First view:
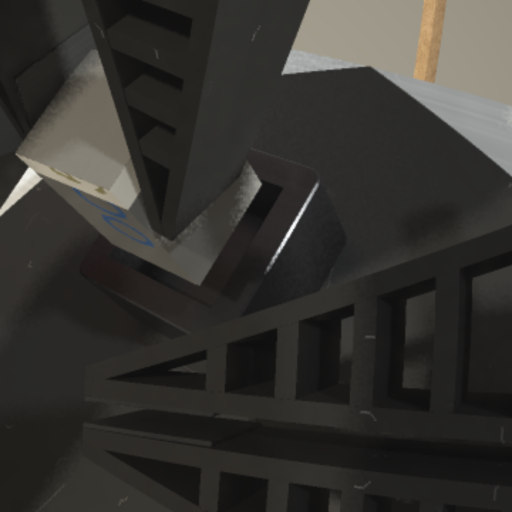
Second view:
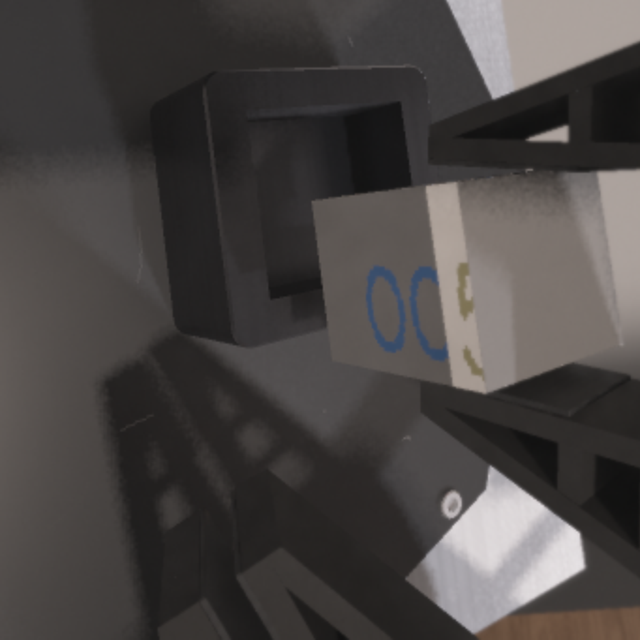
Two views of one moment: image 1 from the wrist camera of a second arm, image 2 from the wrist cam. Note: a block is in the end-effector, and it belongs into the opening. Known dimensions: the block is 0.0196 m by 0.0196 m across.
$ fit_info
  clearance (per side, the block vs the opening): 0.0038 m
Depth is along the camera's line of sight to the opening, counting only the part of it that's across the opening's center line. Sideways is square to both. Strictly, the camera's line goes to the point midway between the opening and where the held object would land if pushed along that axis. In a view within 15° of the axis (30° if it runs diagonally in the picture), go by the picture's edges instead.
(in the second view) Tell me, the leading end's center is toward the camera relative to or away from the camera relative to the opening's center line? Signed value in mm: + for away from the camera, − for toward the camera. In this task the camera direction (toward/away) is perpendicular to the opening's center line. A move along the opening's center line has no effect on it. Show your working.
The second view: leading end at (387,266), opening at (340,193)
The first view: leading end at (185,215), opening at (193,223)
Let g be the gap along the axis, d the offset away from the second view's camera, and s the offset downward in the second view
s ≈ 10.6 mm
In the second view it looks 4.8 mm out along the axis: 0.5 g + 0.86 d - 0.08 s = 4.8
In the first view it looks -0.2 mm across the axis (right is positive): 0.95 d + 0.31 s = -0.2
Solving: g = 17.6 mm, d = -3.7 mm
Answer: -3.7
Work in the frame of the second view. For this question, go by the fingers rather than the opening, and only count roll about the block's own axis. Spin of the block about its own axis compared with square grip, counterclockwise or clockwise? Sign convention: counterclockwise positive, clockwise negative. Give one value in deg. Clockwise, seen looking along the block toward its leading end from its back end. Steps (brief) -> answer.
Across its leading end, its midline runs from (377,191) to (397,342)
Square in the fingers, that would run from (383,191) to (390,343)
So it's rolled about 6° counterclockwise
Answer: 6
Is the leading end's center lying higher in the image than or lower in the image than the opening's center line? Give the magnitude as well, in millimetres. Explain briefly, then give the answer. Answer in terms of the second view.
Leading end at (387,266), opening at (340,193)
Gap along the axis ≈ 17.3 mm
Pushed straight in, it lands at (322,265)
Its miss has a component of 71.3 px down in the image
Scale that way ≈ 6.71 px/mm
Offset = 71.3 / 6.71 = 10.6 mm
Answer: lower, 10.6 mm
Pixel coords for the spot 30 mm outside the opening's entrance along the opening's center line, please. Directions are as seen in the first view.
(120,135)
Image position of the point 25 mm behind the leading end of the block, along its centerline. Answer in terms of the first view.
(111,128)
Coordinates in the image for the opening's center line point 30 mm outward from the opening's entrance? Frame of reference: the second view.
(464,175)
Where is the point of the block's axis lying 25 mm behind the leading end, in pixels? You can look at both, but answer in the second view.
(519,268)
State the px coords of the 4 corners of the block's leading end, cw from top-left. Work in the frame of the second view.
(311,200), (436,183), (455,325), (331,360)
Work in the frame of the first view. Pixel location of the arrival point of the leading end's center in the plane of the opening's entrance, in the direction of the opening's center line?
(222,260)
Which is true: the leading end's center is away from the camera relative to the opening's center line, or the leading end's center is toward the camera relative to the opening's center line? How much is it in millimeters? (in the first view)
toward, 11.2 mm
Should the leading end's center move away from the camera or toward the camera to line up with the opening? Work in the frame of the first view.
away
